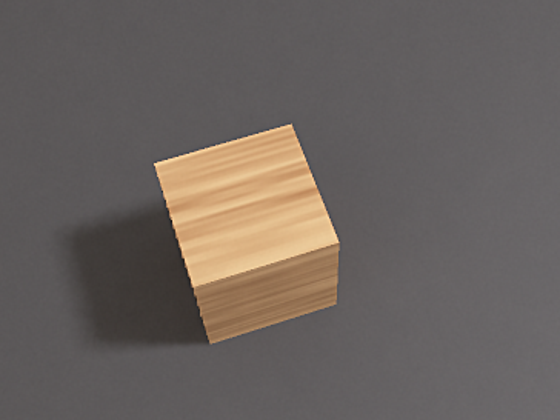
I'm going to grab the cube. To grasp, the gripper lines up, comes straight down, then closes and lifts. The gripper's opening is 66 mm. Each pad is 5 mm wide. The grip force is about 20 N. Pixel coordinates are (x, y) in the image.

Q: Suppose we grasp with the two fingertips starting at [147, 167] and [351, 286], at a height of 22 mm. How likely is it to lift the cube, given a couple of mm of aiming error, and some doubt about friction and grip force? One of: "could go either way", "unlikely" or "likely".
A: likely
